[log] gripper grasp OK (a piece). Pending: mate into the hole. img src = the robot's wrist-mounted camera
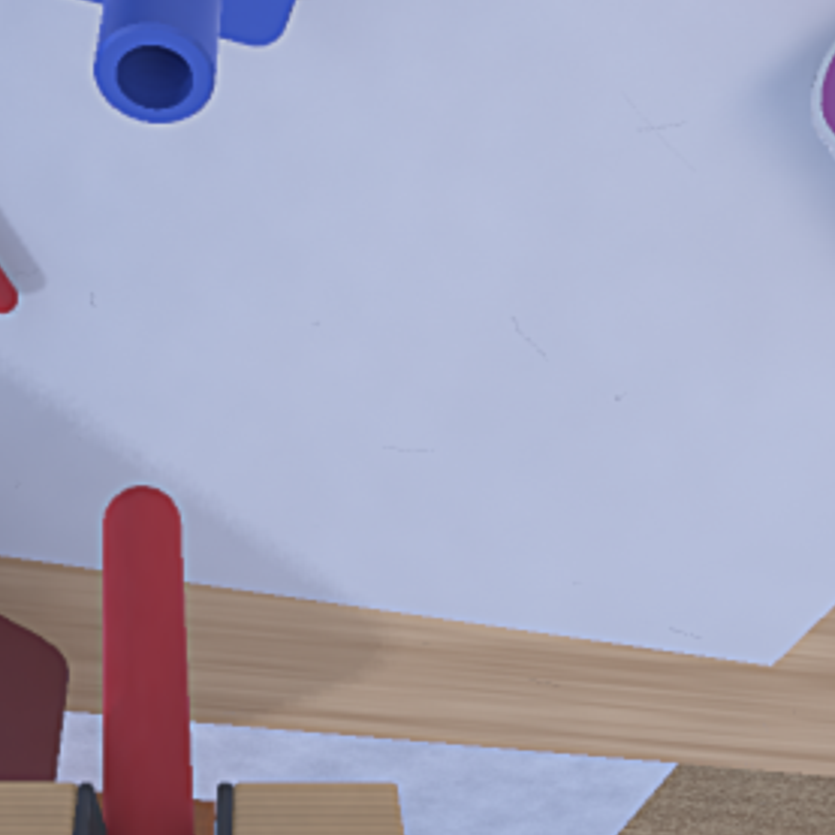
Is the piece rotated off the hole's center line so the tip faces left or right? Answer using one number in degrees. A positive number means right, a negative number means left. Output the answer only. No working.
-5.5
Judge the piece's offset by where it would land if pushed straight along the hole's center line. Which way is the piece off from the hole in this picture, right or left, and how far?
Right, 2.5 mm
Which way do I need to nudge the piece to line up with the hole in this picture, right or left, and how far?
Left, 2.5 mm
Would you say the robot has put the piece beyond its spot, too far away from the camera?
Yes
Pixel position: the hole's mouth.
(154, 77)
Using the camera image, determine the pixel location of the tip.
(141, 493)
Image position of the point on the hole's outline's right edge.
(193, 83)
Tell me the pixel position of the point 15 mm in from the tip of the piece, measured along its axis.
(145, 674)
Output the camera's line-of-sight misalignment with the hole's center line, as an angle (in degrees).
37.2
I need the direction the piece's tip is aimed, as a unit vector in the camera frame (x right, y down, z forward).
[-0.10, -0.79, 0.60]
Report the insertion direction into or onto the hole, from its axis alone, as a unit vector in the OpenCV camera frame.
[0.00, -0.79, 0.61]
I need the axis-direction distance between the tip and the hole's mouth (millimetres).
43.7
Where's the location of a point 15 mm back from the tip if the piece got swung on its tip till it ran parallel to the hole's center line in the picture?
(123, 674)
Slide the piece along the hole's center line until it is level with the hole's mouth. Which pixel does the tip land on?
(178, 112)
